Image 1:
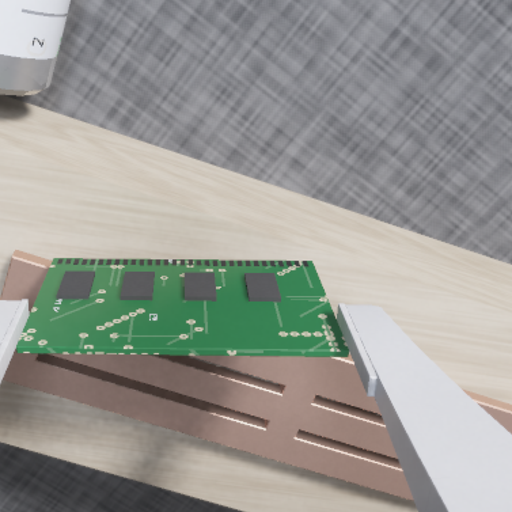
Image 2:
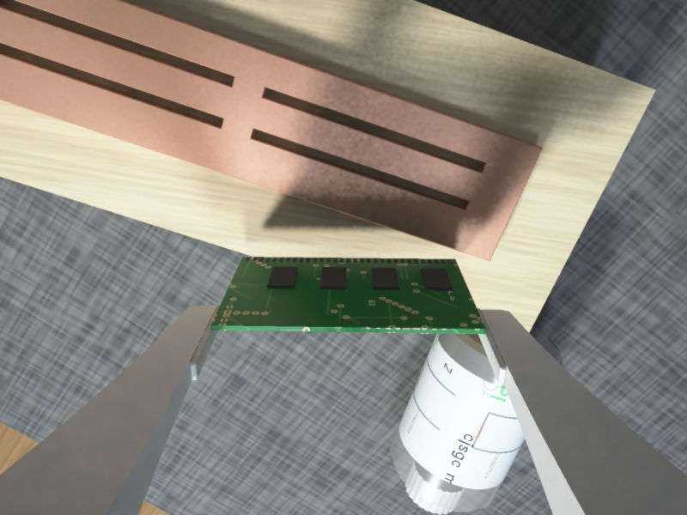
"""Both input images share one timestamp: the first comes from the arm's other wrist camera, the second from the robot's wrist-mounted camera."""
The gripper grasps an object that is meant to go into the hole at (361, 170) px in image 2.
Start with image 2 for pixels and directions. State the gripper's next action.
Twist the object 18° clockwise, as seen from its rear end. Move the object 4.4 mm right and 27.1 mm towards the camera. Then slide it straight in.
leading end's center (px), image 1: (182, 262)
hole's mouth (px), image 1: (168, 355)
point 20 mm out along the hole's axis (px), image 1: (166, 398)
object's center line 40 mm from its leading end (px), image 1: (182, 343)
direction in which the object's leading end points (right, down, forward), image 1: [0.02, -0.37, 0.93]
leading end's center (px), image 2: (348, 260)
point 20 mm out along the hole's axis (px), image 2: (363, 188)
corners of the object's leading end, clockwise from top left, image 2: (246, 256), (451, 258), (451, 263), (246, 261)
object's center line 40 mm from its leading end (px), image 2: (347, 322)
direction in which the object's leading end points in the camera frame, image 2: [0.02, -0.37, 0.93]
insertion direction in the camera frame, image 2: [0.02, -0.37, 0.93]
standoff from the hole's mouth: 1.1 mm
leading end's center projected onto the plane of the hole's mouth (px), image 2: (348, 258)
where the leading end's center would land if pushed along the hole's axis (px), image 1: (182, 260)
